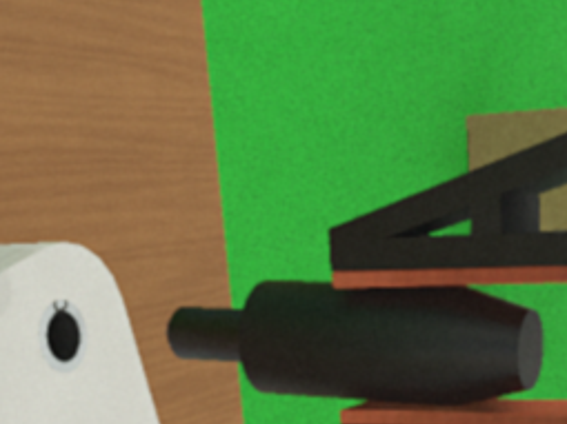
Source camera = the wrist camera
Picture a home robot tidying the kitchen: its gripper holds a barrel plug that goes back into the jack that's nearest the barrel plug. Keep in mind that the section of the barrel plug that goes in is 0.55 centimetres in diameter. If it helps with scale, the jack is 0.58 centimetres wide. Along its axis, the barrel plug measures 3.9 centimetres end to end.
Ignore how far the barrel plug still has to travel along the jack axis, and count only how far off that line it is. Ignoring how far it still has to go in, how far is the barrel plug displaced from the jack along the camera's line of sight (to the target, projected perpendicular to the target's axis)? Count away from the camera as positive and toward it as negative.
-1 mm
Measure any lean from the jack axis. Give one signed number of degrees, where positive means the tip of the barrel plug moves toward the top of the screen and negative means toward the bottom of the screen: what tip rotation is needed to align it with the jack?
-3
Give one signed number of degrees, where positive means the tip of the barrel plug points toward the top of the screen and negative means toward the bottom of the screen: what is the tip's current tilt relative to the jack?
3
